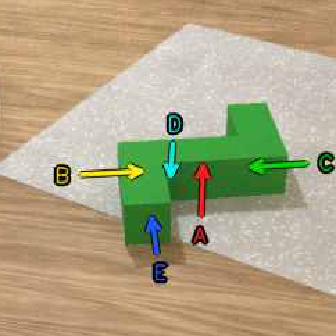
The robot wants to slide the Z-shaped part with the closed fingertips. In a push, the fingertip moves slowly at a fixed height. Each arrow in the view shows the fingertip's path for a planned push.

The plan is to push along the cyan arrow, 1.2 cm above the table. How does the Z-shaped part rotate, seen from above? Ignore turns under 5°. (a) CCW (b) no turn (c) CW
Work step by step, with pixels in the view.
The push goes from (172, 143) to (170, 175).
In the view, it goes mostly down.
The center of mass is at (201, 168).
The push's line passes left of the center of mass.
Pushing down, left of the center of mass, turns it counterclockwise.
Answer: a
